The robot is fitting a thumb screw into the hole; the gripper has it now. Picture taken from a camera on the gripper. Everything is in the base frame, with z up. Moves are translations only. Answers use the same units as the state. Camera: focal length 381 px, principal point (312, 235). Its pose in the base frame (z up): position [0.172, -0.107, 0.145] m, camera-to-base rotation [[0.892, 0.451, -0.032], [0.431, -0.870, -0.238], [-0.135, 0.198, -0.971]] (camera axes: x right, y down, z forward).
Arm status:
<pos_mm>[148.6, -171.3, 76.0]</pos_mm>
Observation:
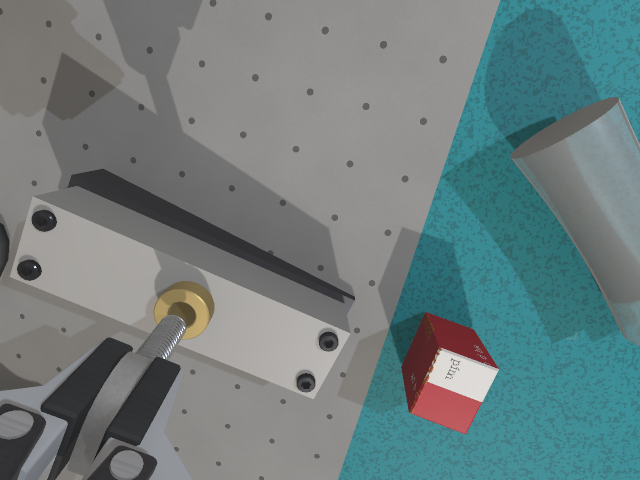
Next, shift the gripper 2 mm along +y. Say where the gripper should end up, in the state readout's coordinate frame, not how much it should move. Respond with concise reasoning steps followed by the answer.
Now at [148.6, -171.3, 76.0]
Move by [0.0, 2.0, 0.0]
x: 148.6 + 0.0 = 148.6
y: -171.3 + 2.0 = -169.3
z: 76.0 + 0.0 = 76.0
So: [148.6, -169.3, 76.0]
